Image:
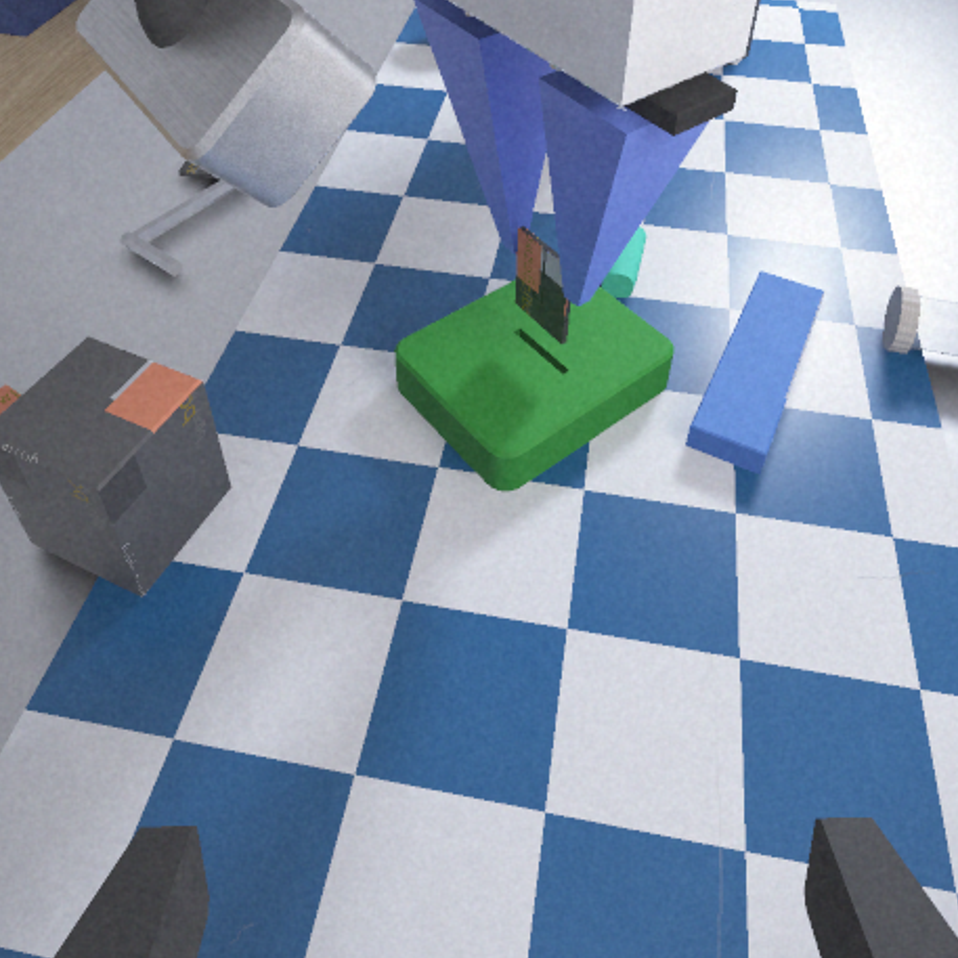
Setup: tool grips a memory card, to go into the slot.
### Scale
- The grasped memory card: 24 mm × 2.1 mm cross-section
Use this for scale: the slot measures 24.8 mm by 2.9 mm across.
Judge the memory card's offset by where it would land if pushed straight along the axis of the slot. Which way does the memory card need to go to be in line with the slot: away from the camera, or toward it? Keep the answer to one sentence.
It needs to go toward the camera.
